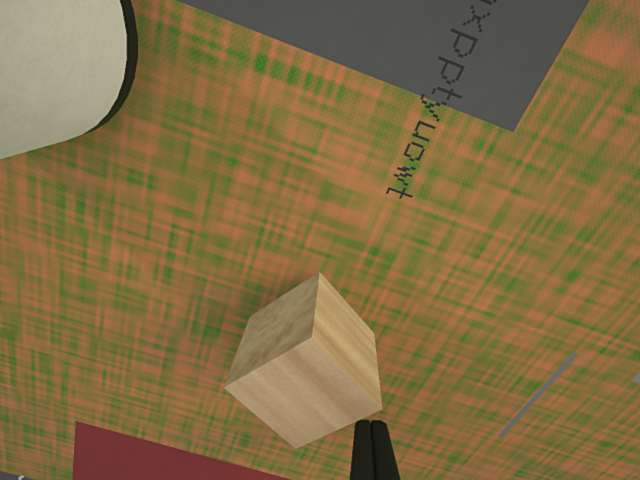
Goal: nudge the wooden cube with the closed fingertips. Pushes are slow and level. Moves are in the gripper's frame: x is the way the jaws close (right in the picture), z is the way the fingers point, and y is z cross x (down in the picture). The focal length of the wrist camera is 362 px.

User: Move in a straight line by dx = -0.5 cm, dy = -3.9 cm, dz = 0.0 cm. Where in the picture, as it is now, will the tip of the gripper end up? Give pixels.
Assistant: (359, 341)

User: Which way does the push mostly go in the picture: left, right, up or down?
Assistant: up

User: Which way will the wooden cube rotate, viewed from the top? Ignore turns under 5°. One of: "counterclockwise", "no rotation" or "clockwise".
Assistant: counterclockwise

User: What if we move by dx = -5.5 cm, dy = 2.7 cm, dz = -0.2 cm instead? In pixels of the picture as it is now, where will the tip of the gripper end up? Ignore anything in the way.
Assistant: (224, 473)
